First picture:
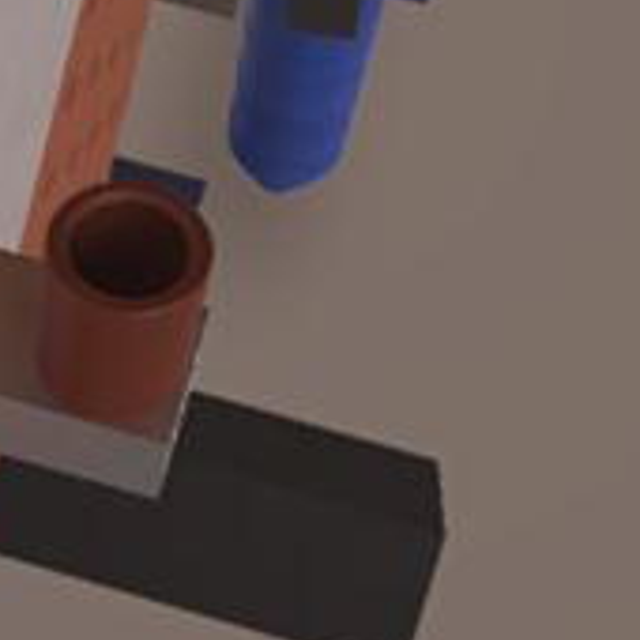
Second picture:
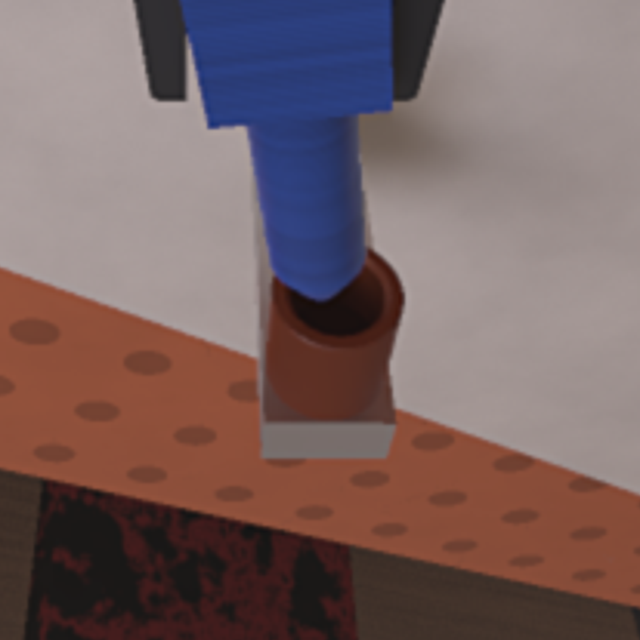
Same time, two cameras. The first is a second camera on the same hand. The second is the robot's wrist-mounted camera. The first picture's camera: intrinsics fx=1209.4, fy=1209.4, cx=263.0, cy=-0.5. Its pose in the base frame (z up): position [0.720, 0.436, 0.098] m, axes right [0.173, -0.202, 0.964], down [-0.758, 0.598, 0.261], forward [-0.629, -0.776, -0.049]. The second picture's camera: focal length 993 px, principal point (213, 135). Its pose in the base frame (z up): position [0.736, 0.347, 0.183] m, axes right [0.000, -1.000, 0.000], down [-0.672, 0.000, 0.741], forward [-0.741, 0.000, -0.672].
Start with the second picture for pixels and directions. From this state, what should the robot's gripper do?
Tilt the held part's back end 8° right, pivoting on its tip. Move the held part 3 mm right and 19 mm farther from the camera. Then guide it straight in.

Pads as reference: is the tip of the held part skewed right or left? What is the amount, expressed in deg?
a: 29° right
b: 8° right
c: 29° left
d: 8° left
b
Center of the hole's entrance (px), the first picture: (130, 242)
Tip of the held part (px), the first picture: (276, 176)
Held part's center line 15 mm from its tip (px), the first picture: (292, 104)
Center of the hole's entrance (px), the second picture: (337, 291)
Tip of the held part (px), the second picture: (320, 285)
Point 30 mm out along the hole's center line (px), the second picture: (354, 190)
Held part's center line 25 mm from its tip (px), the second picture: (308, 179)
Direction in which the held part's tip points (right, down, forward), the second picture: [0.14, 0.68, 0.72]
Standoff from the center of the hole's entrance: 29 mm
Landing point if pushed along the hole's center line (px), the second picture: (307, 378)
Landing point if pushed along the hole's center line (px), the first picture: (239, 313)

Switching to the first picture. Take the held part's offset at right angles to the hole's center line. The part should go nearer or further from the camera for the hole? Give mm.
Further, 8 mm.

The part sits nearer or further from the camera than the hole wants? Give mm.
Nearer, 8 mm.

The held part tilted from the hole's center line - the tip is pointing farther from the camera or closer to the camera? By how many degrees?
8° farther

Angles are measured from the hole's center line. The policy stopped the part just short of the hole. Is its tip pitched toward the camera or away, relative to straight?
Its tip is pitched away from the camera.
